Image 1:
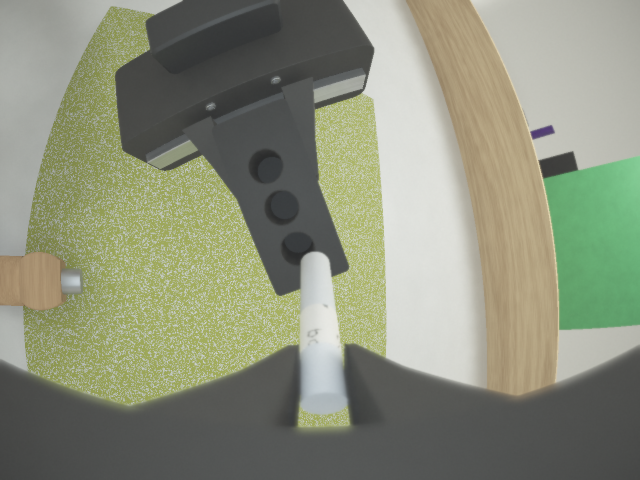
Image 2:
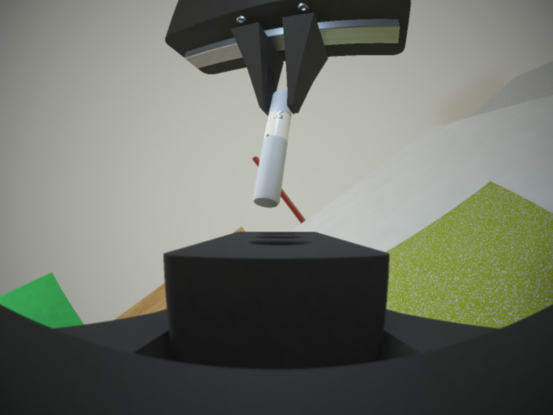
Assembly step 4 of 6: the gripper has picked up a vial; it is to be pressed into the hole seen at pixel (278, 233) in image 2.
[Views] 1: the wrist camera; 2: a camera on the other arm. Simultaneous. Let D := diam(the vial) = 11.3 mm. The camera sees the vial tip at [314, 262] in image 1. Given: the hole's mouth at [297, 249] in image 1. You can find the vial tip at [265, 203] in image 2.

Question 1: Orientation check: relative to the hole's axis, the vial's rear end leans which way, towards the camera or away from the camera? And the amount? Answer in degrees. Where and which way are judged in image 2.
away, 18°

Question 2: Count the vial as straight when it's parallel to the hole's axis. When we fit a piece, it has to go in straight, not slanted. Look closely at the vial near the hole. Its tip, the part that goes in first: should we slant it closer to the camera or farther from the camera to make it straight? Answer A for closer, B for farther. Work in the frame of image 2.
B

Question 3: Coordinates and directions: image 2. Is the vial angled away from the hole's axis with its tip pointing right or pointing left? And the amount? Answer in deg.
left, 8°

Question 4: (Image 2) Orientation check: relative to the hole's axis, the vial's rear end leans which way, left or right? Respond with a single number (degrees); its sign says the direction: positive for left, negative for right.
-8

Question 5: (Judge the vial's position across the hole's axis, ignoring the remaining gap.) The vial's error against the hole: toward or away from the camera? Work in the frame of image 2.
Away
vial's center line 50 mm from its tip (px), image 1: [321, 366]
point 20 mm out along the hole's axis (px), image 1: [296, 259]
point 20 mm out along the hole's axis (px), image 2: [278, 182]
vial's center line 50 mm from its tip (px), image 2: [280, 112]
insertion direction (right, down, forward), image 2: [0.00, 1.00, -0.05]
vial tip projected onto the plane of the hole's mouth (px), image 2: [265, 233]
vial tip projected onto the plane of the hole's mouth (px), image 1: [313, 256]
